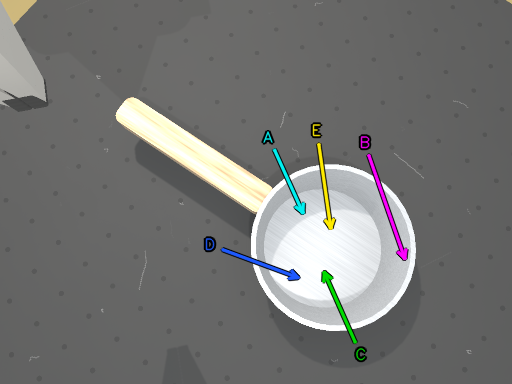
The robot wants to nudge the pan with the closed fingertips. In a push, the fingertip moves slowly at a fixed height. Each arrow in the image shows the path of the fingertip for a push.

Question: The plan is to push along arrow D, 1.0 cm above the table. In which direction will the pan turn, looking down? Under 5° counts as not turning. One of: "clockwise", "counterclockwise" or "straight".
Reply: counterclockwise
